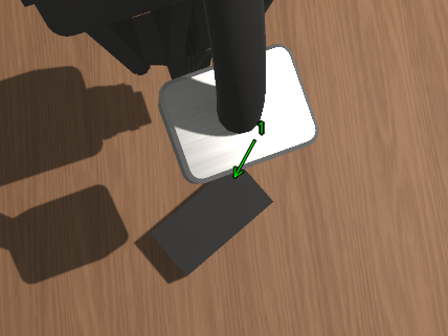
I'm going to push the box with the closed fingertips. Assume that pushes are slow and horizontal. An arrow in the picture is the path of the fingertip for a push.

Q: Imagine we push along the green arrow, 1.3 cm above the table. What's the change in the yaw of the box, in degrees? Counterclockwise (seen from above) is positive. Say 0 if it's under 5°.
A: 0
